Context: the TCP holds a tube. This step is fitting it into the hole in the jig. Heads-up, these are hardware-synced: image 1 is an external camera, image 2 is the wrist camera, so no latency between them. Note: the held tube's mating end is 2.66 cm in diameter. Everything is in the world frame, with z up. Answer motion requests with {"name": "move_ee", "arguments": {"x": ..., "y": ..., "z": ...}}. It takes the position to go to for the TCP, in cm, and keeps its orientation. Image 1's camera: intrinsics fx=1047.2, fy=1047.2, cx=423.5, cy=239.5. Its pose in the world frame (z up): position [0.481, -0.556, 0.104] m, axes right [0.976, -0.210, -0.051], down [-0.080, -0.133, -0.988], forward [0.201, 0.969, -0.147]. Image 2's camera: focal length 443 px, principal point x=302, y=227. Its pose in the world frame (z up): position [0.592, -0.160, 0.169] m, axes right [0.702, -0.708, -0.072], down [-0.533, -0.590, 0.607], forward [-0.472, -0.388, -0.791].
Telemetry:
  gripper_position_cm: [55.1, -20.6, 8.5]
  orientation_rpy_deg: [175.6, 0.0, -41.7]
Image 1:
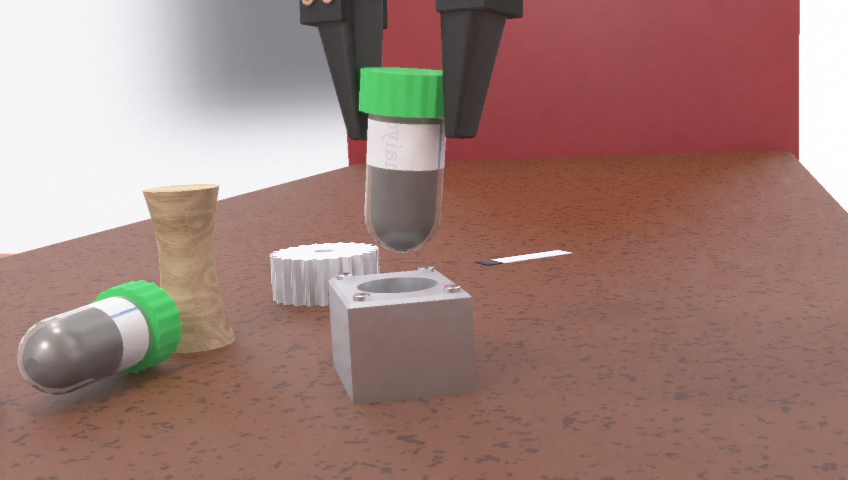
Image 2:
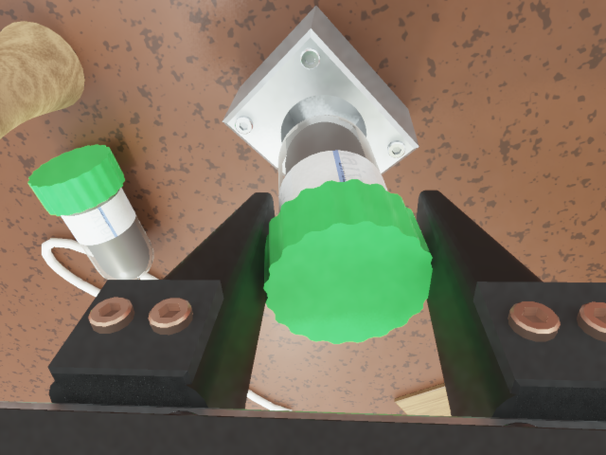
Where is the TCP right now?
[55.1, -20.6, 8.5]
